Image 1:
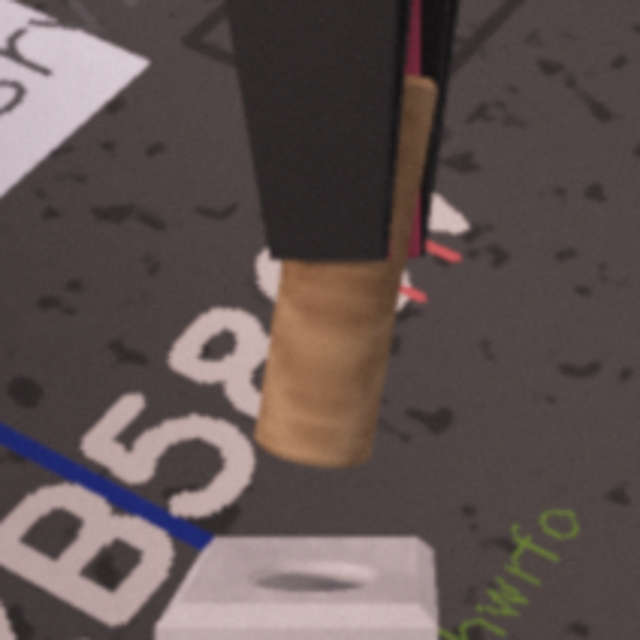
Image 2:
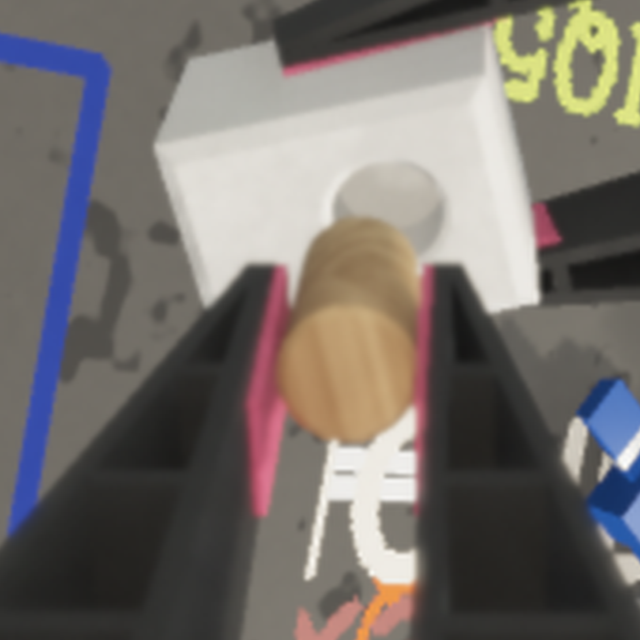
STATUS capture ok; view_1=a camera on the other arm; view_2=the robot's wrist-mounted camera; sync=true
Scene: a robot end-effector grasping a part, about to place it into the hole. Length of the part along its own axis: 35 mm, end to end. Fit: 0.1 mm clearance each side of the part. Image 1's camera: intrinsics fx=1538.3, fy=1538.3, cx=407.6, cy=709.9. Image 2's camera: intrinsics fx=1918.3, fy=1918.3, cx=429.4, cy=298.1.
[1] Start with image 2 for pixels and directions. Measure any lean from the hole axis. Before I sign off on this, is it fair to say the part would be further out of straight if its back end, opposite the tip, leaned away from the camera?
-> No

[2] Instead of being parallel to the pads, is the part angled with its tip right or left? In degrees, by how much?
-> 2° left

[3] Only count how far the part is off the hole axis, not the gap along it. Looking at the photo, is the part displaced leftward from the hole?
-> Yes

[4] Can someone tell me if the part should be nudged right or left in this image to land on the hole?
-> It should be nudged right.
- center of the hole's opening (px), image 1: (313, 576)
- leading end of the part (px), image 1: (311, 452)
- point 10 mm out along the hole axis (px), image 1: (311, 474)
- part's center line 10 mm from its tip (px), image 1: (328, 350)
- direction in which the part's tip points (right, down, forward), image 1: [-0.19, 0.91, 0.37]
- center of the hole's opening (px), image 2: (387, 217)
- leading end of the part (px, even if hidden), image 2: (360, 271)
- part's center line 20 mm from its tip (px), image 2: (353, 326)
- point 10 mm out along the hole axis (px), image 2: (382, 258)
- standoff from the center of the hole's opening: 11.8 mm
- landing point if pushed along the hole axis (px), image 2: (366, 222)
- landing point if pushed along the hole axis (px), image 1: (313, 571)

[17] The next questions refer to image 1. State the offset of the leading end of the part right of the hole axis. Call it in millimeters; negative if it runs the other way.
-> 0.0
